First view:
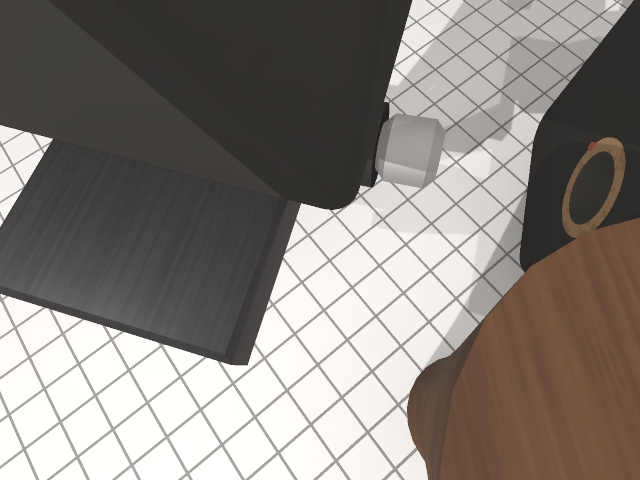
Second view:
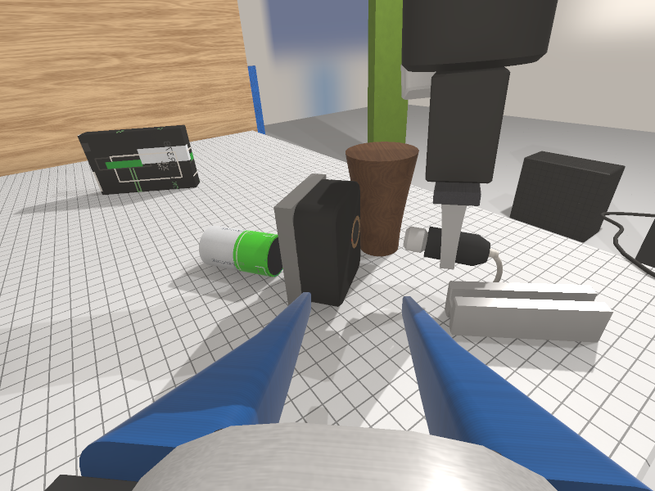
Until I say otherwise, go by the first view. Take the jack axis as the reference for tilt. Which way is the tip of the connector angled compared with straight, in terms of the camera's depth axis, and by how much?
Toward the camera, 4°
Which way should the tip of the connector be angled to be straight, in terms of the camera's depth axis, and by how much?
Away from the camera, 4°
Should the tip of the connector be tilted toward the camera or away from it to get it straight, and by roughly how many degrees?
Away from the camera, 4°
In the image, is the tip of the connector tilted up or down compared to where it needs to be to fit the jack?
up
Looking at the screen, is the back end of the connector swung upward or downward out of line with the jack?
downward
